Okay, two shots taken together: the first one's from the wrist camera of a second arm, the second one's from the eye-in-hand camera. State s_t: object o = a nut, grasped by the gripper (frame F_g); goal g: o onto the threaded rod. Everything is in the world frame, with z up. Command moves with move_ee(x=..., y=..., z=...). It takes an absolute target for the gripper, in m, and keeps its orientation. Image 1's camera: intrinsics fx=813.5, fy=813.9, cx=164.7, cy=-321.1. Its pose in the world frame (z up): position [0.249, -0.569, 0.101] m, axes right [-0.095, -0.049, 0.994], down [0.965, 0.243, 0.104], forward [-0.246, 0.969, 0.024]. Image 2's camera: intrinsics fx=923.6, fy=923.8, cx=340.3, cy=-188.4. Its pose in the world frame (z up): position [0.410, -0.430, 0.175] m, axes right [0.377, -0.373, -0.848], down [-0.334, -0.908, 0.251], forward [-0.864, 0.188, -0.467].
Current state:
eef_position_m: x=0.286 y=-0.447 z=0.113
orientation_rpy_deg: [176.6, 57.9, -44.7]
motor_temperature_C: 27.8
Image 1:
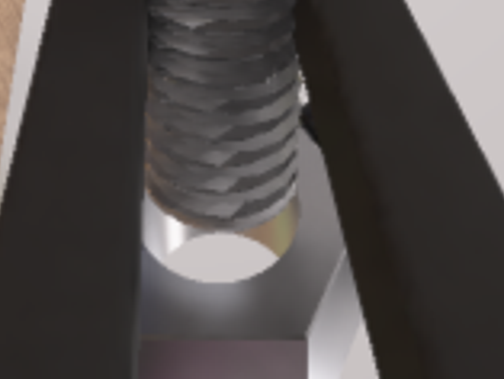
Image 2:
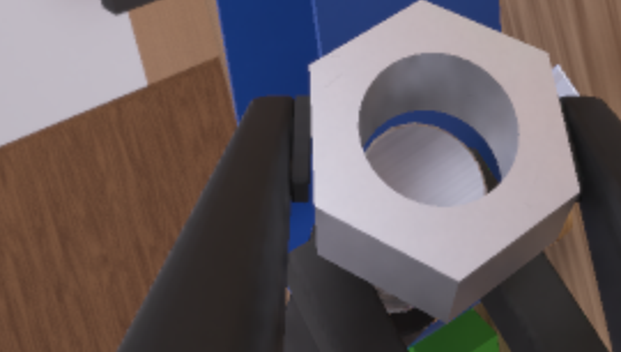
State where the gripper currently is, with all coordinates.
x=0.286 y=-0.447 z=0.113
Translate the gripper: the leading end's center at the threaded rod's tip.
move_ee(x=0.282, y=-0.449, z=0.113)
